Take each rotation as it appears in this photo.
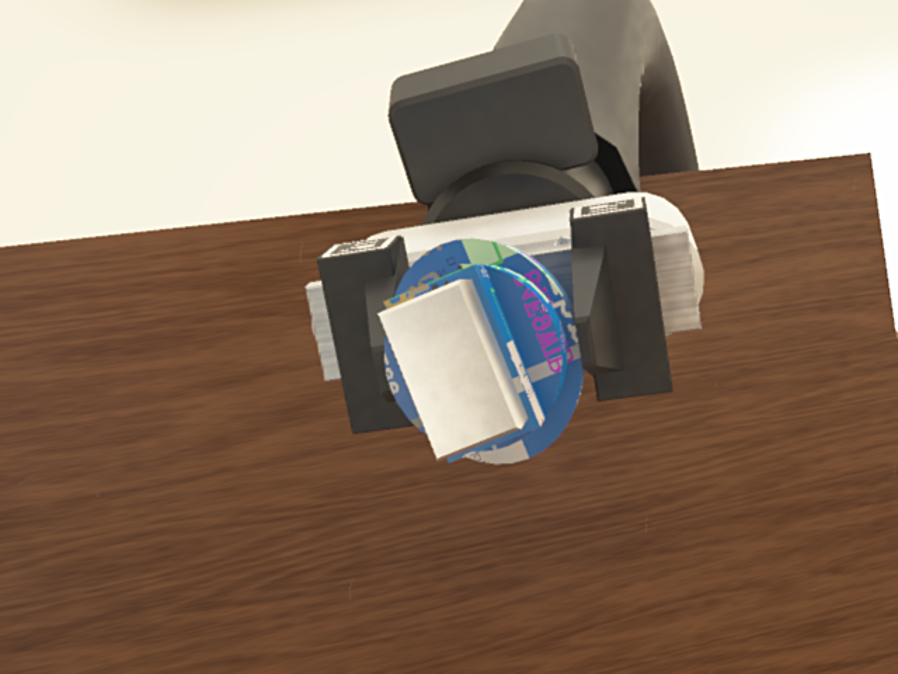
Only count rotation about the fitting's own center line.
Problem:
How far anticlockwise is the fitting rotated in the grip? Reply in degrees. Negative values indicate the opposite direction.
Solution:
14

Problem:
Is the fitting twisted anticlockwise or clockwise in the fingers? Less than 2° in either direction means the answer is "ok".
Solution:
anticlockwise
